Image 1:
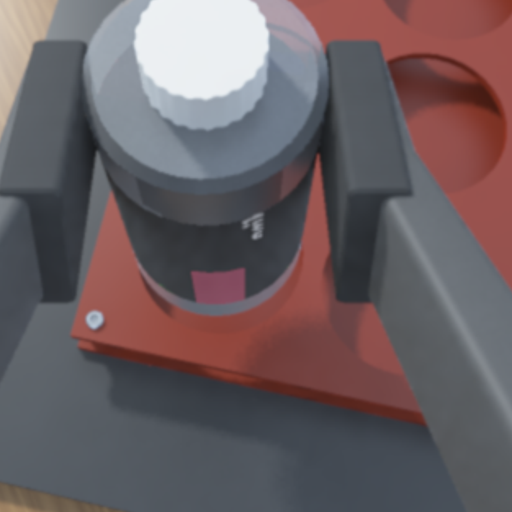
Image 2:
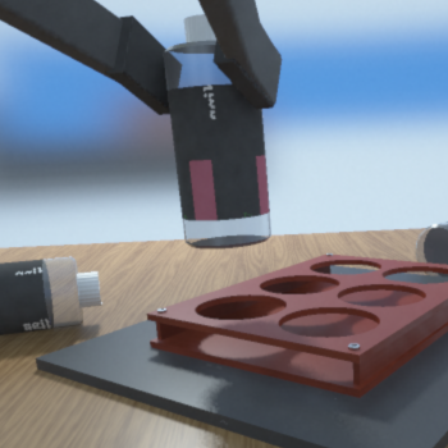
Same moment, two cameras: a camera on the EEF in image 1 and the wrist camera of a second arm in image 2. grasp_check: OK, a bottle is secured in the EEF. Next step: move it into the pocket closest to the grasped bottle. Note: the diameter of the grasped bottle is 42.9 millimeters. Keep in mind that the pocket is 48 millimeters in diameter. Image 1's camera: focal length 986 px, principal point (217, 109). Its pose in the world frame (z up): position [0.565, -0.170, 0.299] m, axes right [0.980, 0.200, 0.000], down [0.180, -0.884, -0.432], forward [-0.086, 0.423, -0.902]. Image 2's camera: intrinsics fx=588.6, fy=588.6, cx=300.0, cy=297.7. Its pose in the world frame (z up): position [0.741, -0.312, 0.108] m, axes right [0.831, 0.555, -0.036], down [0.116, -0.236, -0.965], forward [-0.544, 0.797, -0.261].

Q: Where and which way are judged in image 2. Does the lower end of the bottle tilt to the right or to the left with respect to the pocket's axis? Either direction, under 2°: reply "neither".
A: neither
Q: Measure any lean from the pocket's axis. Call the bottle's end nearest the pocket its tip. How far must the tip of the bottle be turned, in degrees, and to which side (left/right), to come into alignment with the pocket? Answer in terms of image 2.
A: 2 degrees, left
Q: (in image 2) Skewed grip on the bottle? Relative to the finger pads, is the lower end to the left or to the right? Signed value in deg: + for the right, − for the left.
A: 1
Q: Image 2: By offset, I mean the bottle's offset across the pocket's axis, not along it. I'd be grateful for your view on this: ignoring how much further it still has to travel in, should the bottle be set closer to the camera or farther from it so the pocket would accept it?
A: farther
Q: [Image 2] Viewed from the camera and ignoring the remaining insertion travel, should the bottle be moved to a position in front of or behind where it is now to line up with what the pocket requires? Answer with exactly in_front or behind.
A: behind
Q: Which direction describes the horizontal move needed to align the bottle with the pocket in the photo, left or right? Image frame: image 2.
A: Right
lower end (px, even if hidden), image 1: (216, 233)
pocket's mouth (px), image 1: (220, 250)
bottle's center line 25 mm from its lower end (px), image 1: (214, 200)
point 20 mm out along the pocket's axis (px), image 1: (220, 228)
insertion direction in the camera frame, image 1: [0.00, 0.43, 0.90]
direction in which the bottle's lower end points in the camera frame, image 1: [0.02, 0.42, 0.91]
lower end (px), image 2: (228, 241)
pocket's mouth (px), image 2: (241, 306)
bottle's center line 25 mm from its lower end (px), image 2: (224, 190)
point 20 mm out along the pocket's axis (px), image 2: (238, 269)
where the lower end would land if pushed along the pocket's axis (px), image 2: (233, 309)
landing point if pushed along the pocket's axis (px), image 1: (216, 272)
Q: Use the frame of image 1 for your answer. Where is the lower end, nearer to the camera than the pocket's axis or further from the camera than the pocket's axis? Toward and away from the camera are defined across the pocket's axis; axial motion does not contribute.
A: nearer
